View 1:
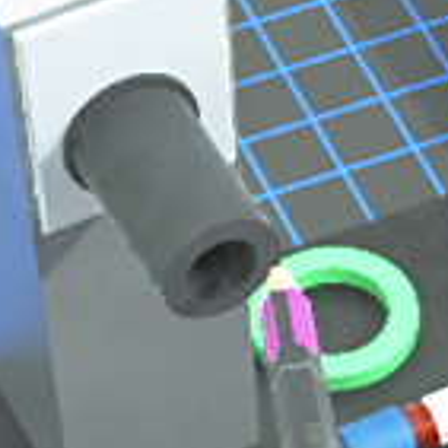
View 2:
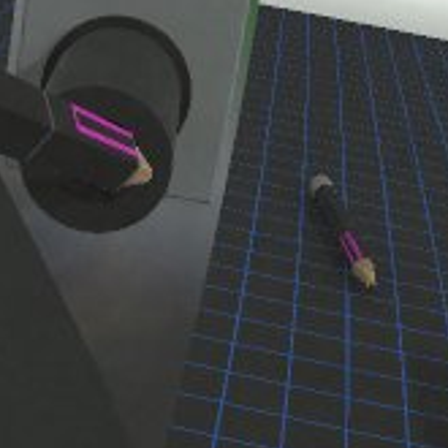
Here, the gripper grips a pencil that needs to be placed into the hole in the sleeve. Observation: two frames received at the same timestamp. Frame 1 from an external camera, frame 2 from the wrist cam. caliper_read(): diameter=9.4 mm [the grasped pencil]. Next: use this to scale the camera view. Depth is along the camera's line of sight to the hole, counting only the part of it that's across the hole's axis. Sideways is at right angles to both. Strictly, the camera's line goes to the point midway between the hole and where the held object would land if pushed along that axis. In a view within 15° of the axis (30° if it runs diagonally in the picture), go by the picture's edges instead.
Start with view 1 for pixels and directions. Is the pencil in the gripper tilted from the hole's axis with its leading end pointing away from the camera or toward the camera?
Away
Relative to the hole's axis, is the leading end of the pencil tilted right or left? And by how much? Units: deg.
10° right
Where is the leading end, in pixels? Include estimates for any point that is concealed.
(276, 261)
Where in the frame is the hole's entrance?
(221, 269)
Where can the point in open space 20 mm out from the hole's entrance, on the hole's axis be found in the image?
(271, 342)
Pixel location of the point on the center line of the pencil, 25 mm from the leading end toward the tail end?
(286, 321)
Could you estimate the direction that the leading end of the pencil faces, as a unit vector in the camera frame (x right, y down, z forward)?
[-0.10, -0.47, 0.88]
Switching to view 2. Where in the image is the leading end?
(153, 177)
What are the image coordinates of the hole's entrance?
(95, 161)
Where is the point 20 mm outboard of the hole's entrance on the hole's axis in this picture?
(80, 208)
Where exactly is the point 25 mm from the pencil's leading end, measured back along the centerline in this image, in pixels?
(96, 153)
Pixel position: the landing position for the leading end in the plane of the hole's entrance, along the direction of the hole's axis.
(154, 170)
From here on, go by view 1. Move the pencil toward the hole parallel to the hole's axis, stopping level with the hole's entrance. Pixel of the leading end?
(267, 250)
